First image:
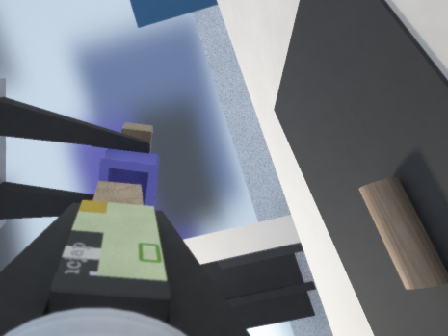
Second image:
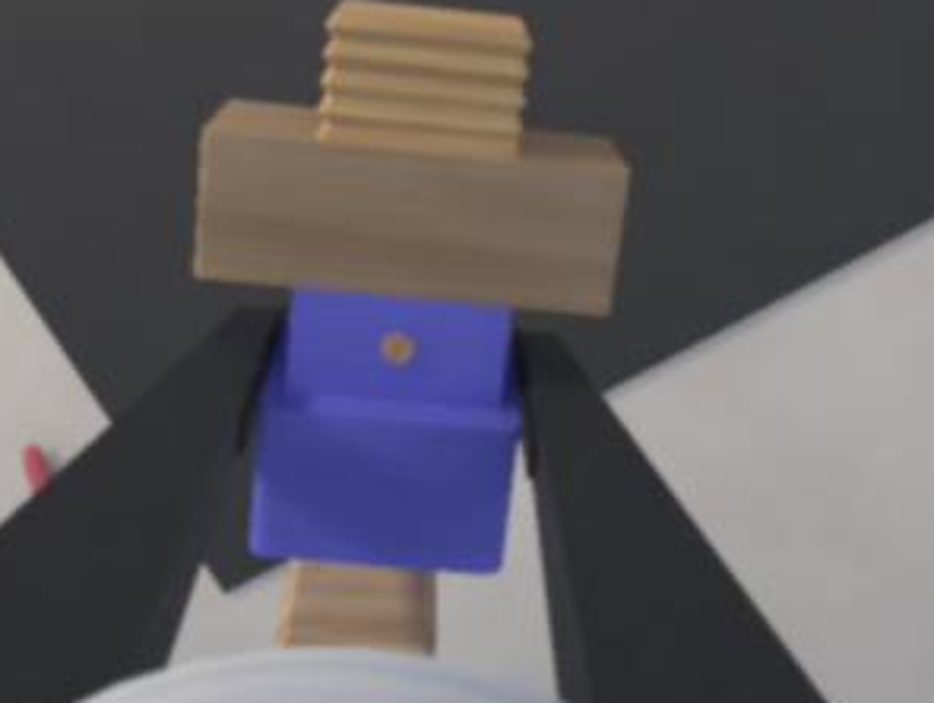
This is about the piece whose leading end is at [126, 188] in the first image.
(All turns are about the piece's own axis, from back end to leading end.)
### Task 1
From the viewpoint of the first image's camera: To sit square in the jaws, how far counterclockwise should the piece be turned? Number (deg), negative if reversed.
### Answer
0
